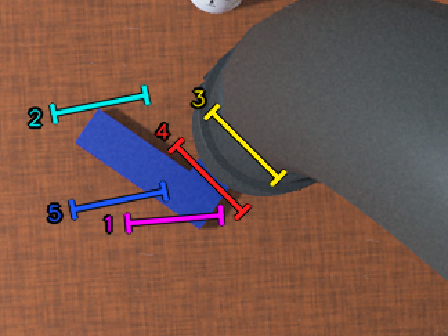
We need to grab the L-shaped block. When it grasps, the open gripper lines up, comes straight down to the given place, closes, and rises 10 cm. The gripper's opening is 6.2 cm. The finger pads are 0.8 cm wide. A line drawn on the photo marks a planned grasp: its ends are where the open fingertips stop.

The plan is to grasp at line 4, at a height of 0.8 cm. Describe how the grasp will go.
It's held firmly, and lifts cleanly.
